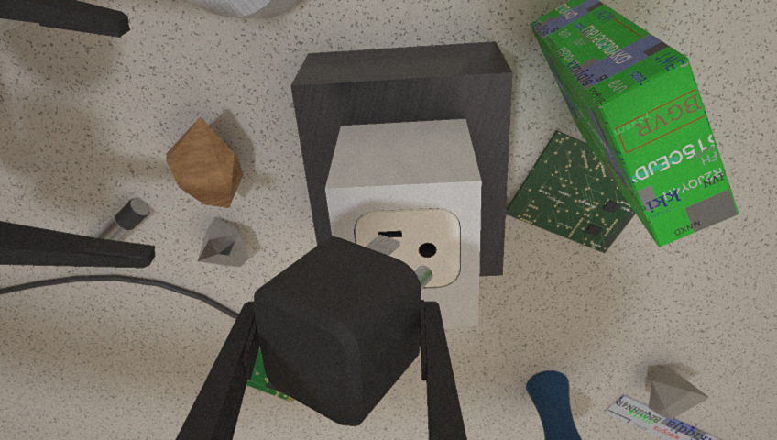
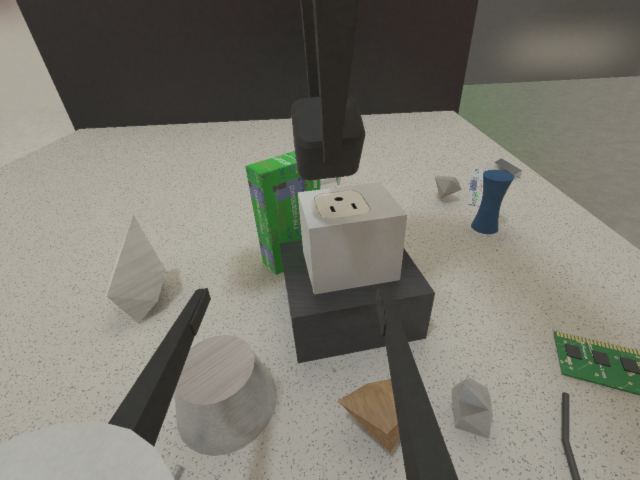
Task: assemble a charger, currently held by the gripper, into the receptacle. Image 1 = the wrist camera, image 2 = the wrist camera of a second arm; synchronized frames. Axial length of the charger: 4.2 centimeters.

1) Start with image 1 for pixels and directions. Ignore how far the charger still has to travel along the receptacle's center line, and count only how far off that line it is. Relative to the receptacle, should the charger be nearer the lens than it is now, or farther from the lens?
Farther
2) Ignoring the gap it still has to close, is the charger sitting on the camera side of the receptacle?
Yes
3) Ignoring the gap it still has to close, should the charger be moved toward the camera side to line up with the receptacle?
No
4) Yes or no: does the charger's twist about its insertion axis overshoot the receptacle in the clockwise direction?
Yes
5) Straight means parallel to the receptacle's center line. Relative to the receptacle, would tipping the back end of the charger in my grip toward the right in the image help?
Yes
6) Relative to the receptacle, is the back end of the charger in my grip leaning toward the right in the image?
No
